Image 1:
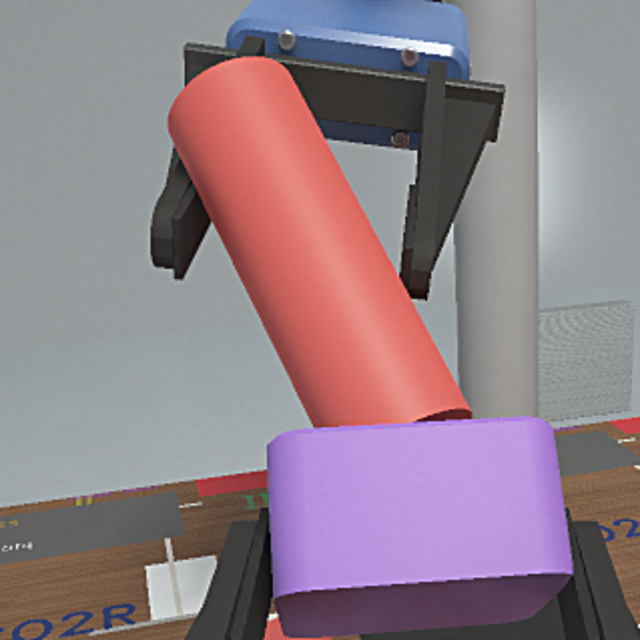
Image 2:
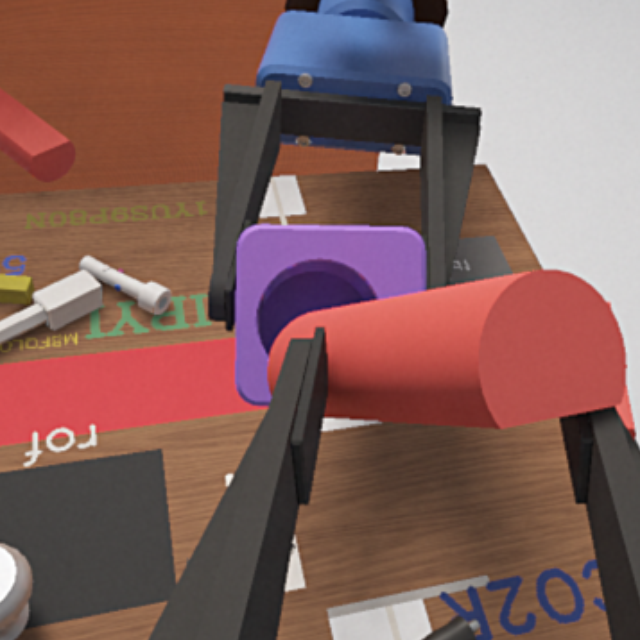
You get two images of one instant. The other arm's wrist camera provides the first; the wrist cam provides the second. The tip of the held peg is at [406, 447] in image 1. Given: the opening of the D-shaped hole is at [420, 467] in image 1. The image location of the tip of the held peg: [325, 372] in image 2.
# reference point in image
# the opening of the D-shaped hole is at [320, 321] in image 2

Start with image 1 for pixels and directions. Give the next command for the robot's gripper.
Swing the held peg's tail end 21° to the right and 3° further from the camera, pivoting on its tip. Turn it 7° clockwise, as seen from its tail end. Shift the held peg 2.1 mm to the right and 11.5 mm nearer to the camera. Then guide it straight in.
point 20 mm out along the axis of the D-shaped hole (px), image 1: [409, 358]
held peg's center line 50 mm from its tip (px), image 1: [292, 225]
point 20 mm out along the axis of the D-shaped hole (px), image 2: [325, 315]
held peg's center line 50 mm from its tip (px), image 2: [447, 367]
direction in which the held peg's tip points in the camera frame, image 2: [-0.51, 0.11, 0.86]
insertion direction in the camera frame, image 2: [-0.16, 0.10, 0.98]
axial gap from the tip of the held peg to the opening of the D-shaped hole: 7.8 mm
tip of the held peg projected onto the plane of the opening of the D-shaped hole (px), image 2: [323, 372]
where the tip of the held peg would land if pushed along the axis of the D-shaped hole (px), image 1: [410, 488]

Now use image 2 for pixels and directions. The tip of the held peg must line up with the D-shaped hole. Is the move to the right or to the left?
left
